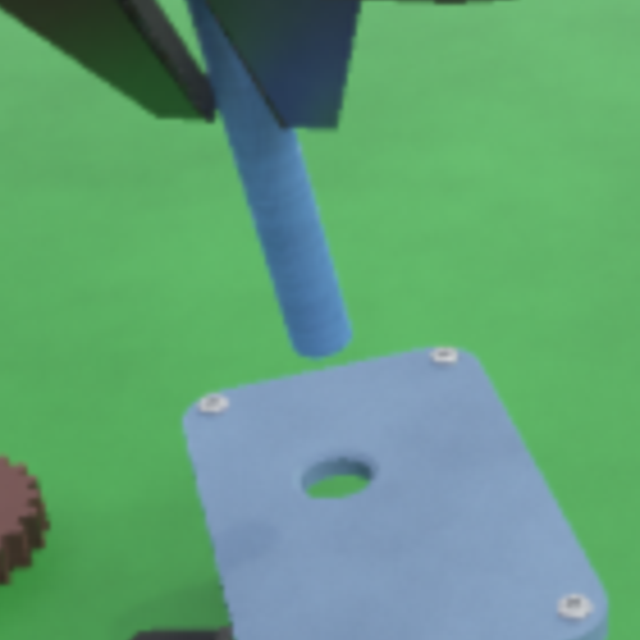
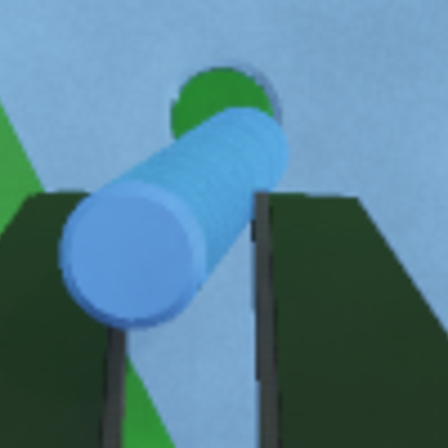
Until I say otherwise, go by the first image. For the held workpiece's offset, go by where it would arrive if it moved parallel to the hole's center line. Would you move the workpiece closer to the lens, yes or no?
No

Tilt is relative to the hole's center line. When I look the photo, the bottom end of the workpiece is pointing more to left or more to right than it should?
right

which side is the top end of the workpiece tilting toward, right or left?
left

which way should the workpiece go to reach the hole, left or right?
left

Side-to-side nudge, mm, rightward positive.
-1 mm

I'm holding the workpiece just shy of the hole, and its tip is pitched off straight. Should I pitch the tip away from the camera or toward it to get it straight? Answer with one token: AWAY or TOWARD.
TOWARD

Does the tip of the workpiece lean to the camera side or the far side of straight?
It leans to the far side, by 5.2°.
